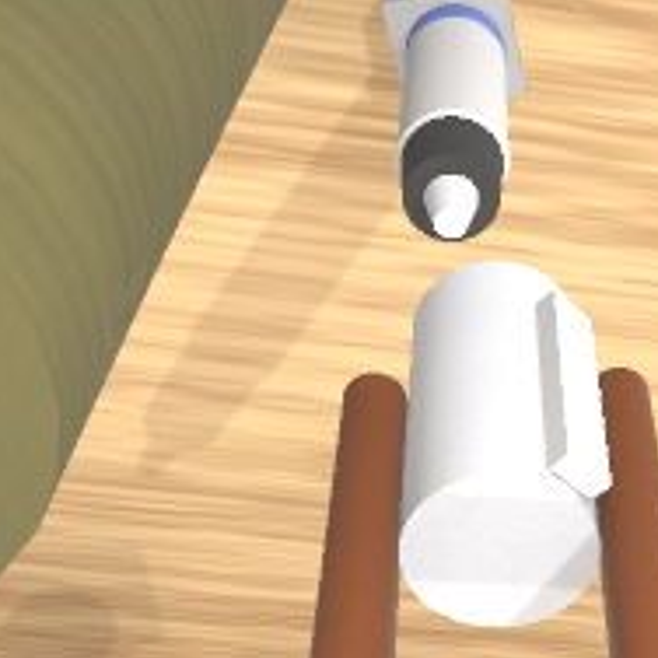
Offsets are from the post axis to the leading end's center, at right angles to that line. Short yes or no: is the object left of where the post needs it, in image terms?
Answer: No
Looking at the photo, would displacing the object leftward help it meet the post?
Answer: Yes
